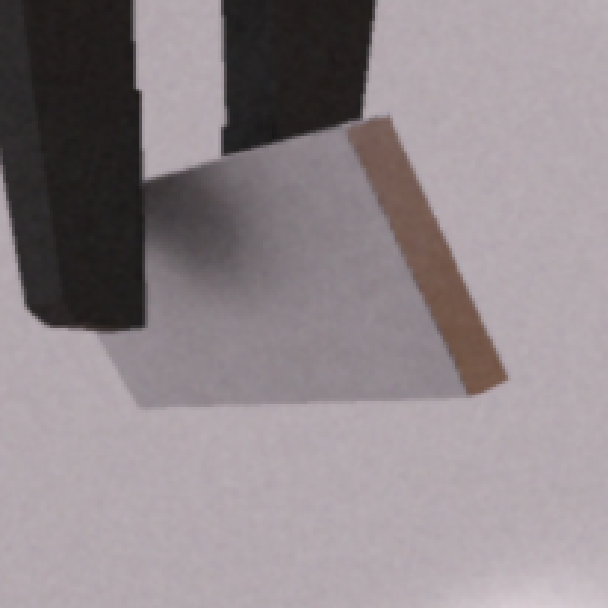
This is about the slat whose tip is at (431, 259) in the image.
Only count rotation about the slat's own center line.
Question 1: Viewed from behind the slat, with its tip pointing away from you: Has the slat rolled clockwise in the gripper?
Yes
